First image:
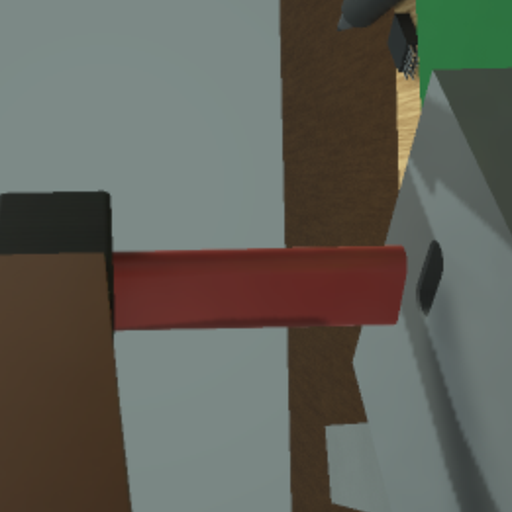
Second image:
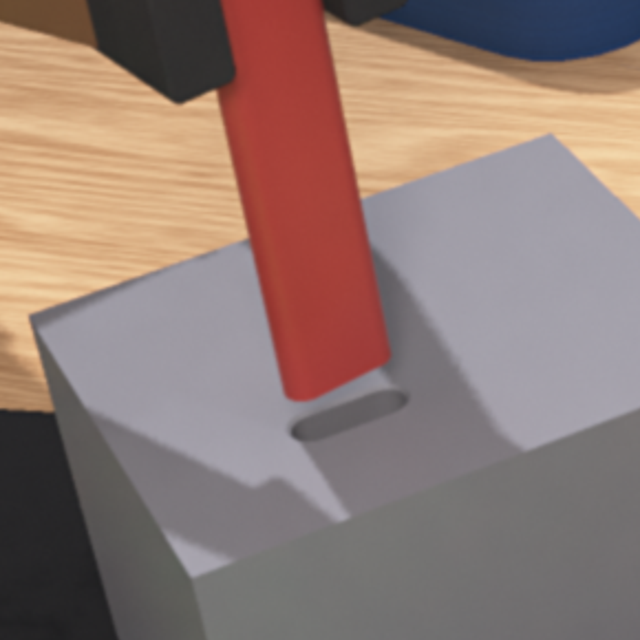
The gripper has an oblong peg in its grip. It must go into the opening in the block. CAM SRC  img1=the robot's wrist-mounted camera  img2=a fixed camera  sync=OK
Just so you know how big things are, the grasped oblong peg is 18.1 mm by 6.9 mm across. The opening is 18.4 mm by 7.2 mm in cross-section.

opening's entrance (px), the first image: (428, 280)
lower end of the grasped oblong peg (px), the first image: (397, 285)
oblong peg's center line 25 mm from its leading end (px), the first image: (271, 288)
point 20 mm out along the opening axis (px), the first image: (329, 282)
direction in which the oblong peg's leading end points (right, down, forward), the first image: [1.00, -0.02, 0.00]
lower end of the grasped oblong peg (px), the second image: (337, 372)
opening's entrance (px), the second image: (348, 412)
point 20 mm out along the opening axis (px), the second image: (325, 302)
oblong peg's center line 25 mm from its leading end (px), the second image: (307, 231)
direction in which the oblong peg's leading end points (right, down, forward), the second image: [0.13, 0.80, 0.58]
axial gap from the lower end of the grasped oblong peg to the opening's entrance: 7 mm
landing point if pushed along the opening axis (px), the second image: (345, 408)
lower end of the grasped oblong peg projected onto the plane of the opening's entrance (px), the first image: (430, 285)
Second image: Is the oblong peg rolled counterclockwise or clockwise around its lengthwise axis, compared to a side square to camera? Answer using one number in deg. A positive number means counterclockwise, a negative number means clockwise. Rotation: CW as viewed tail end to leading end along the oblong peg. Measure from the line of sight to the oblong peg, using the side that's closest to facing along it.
26
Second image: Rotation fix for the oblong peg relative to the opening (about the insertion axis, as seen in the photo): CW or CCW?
CW
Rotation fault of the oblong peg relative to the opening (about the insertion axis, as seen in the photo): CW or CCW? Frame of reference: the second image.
CCW
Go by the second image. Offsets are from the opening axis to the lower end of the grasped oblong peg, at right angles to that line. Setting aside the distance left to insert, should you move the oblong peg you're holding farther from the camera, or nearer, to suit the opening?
Nearer
